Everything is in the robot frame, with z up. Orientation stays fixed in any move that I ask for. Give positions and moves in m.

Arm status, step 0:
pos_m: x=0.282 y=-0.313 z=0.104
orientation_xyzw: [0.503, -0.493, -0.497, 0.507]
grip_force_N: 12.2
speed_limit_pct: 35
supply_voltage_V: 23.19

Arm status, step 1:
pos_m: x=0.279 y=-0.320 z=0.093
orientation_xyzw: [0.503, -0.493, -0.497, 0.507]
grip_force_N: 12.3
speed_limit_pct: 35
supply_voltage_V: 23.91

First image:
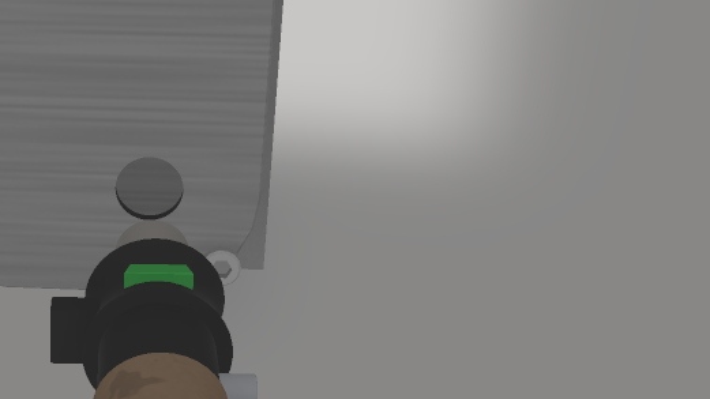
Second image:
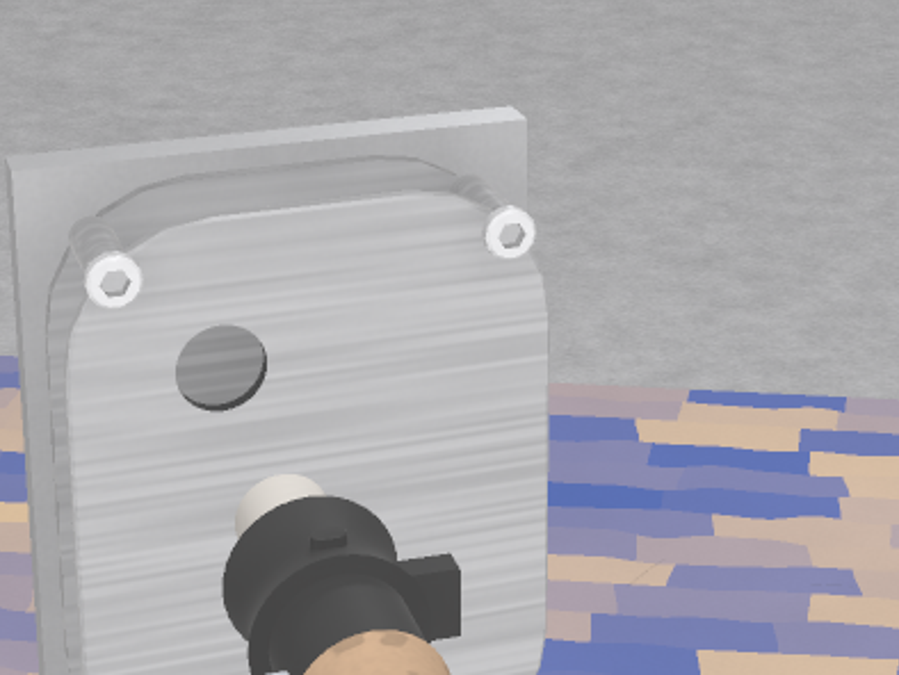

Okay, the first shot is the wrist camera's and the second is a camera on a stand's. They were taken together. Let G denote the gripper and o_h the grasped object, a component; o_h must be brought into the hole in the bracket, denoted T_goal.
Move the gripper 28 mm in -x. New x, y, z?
x=0.251 y=-0.320 z=0.093
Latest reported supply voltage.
23.91 V
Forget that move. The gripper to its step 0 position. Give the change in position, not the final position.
x=0.003 y=0.007 z=0.011
